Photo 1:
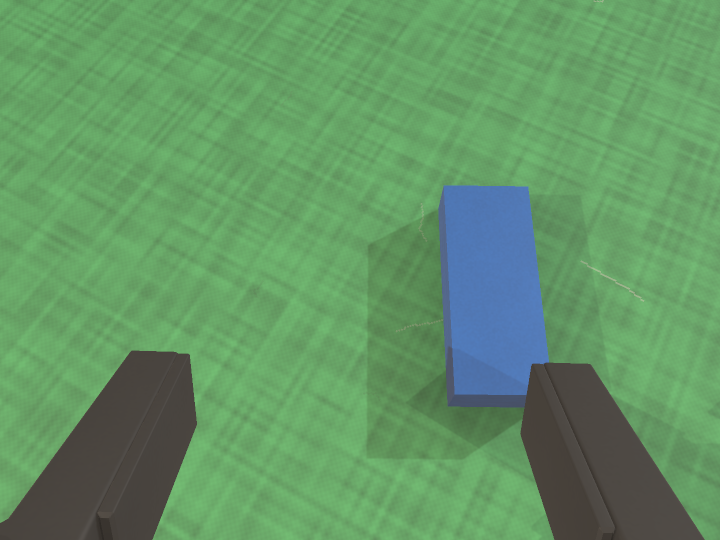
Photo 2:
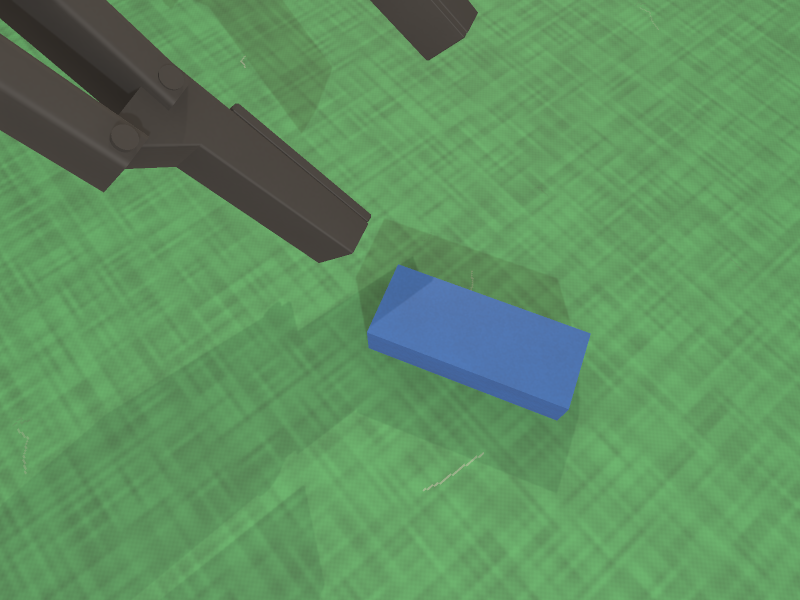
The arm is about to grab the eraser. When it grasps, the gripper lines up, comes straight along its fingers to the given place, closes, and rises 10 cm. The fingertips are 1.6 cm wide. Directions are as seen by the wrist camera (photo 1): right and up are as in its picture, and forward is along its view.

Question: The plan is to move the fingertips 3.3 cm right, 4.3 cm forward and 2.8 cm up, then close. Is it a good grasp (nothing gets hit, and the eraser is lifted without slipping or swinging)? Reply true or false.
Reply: true

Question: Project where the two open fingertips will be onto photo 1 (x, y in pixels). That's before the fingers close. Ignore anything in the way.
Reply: [370, 246] and [613, 253]

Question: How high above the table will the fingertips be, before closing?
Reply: 1.6 cm
